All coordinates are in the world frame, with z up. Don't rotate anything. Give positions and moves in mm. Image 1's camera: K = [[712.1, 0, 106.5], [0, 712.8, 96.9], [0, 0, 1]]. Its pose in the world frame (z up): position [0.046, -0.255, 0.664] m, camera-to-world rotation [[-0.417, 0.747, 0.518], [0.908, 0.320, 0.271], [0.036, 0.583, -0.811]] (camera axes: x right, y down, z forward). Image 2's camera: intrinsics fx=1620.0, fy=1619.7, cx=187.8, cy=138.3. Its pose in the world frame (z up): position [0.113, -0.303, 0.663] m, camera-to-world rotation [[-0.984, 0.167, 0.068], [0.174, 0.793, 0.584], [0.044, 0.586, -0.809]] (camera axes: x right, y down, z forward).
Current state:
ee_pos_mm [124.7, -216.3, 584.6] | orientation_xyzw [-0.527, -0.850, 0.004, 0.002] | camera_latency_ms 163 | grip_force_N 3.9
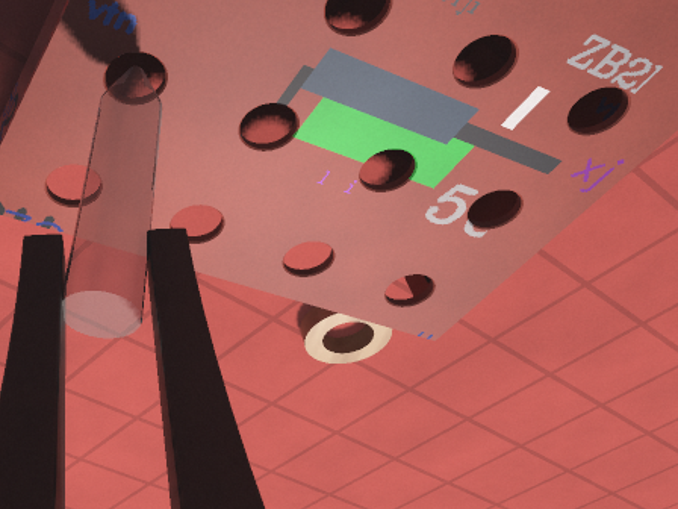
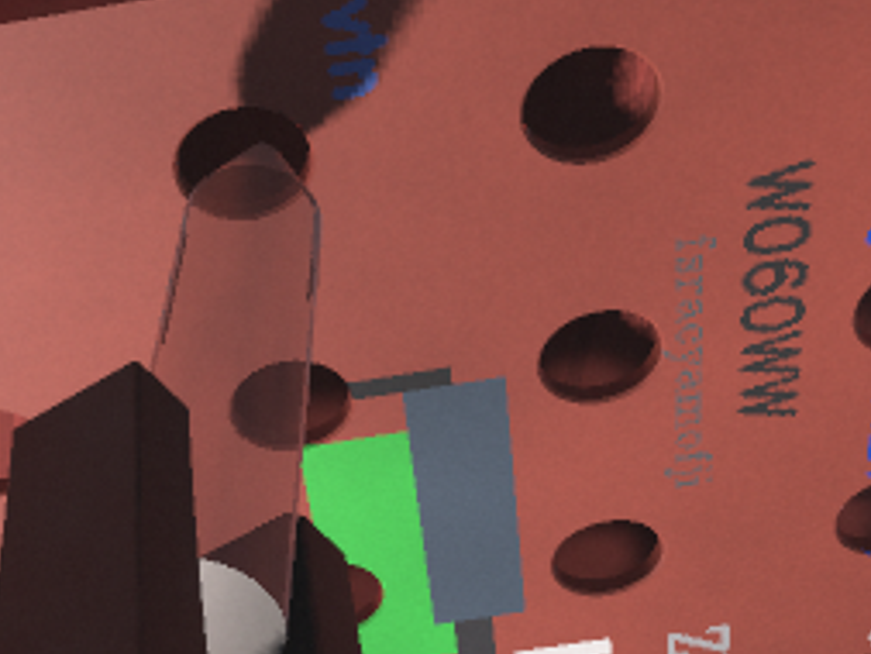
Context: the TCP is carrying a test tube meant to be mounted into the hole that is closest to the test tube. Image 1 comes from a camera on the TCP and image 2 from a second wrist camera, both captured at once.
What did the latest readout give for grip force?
3.9 N

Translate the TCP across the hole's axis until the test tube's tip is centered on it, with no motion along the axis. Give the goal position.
[126.6, -215.5, 584.6]
